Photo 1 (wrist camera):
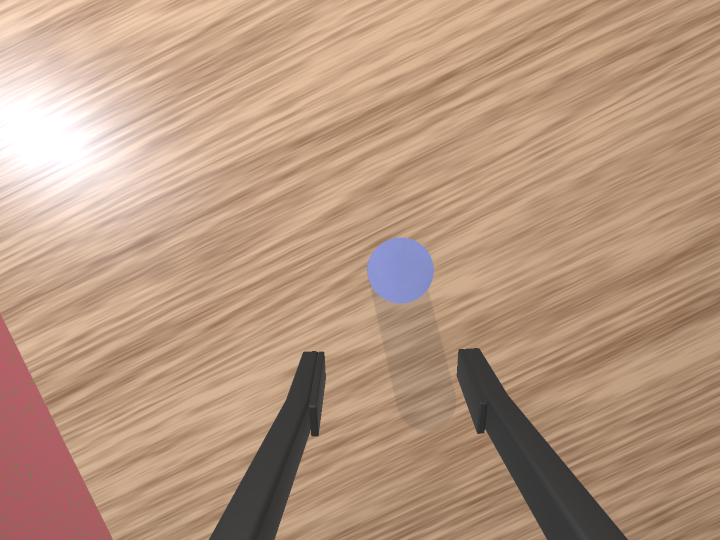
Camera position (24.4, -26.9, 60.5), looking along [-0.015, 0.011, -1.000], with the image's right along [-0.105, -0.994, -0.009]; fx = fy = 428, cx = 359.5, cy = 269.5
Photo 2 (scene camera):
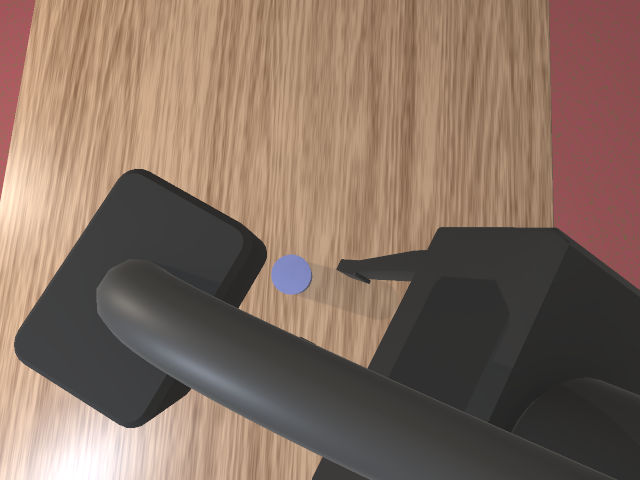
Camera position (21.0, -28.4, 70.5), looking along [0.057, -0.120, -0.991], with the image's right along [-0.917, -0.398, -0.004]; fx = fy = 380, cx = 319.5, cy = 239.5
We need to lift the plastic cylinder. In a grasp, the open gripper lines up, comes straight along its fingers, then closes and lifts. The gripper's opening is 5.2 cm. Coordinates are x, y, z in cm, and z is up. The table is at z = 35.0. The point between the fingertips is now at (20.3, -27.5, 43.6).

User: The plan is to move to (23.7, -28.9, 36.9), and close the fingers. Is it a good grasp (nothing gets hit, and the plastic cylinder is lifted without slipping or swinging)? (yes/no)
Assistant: yes
